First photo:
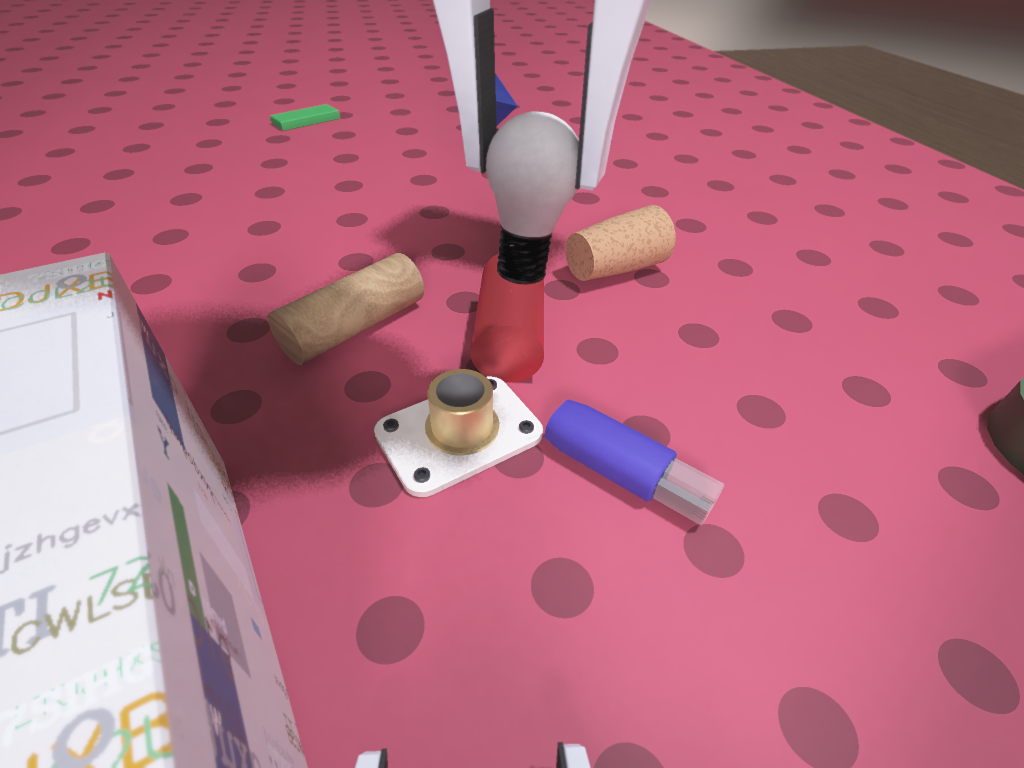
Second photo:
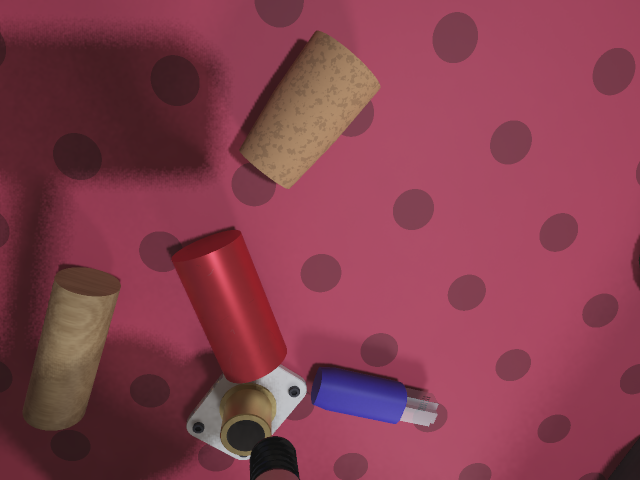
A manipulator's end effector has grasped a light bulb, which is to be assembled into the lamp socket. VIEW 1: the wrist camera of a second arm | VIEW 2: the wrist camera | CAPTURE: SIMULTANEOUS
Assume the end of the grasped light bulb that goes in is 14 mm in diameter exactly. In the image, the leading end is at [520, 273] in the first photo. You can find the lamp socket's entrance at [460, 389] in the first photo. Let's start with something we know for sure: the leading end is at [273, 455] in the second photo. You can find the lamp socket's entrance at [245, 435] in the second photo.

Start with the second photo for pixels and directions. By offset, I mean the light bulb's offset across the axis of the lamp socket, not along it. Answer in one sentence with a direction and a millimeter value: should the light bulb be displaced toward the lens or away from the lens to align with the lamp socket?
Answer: It should be displaced 20.6 mm away from the lens.

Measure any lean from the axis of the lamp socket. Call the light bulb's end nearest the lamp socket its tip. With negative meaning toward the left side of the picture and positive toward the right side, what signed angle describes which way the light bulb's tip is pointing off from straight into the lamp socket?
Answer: -3°

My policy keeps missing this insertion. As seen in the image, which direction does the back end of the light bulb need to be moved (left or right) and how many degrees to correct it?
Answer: Left, 3 degrees

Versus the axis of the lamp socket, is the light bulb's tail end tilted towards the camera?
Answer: Yes

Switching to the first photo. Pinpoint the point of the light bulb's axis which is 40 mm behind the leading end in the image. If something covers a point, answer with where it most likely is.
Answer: [541, 117]

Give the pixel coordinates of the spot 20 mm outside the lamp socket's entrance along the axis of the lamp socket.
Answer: [457, 336]

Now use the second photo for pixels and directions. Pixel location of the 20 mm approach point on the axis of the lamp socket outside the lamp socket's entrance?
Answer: [241, 479]

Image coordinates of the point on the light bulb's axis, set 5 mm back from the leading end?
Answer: [273, 467]

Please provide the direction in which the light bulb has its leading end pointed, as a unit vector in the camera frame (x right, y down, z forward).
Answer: [-0.14, -0.20, 0.97]

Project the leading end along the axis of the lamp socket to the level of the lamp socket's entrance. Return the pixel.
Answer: [273, 389]

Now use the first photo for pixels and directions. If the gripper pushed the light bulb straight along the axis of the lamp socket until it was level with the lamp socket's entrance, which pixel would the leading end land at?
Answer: [517, 358]

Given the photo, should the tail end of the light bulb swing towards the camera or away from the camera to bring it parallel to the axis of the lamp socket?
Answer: Towards
